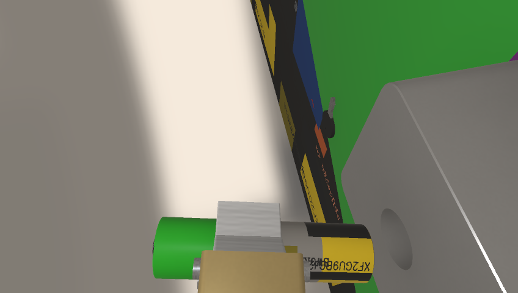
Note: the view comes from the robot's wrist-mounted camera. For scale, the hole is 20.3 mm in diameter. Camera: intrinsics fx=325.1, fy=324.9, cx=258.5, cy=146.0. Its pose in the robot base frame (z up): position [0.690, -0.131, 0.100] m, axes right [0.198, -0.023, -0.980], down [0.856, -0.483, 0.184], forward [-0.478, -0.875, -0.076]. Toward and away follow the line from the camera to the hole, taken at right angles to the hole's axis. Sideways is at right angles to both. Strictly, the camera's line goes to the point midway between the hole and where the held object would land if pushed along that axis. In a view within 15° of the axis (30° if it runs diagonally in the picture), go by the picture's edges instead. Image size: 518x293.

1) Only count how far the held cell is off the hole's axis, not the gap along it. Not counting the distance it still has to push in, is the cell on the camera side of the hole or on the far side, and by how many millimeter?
On the camera side, 1.7 mm.

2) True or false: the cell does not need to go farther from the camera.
False

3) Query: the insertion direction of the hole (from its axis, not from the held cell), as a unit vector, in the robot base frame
[0.00, 0.00, -1.00]

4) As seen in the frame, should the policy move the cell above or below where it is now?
Above

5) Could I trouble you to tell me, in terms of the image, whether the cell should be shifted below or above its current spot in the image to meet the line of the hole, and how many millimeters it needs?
Above, 2.3 mm

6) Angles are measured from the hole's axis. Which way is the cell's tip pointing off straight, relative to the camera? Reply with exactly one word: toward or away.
away

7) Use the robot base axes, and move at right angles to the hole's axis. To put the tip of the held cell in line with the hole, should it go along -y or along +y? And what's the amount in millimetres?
1.4 mm -y

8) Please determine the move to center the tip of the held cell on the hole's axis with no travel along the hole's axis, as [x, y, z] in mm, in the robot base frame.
[-2.5, -1.4, 0.0]
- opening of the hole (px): (395, 238)
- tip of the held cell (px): (362, 252)
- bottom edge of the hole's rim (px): (406, 270)
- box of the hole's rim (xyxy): [380, 208, 412, 270]
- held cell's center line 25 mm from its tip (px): (286, 250)
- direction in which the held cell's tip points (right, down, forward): [1.00, 0.06, 0.08]
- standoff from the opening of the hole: 12.6 mm
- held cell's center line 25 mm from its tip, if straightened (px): (288, 269)
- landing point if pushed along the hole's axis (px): (399, 244)
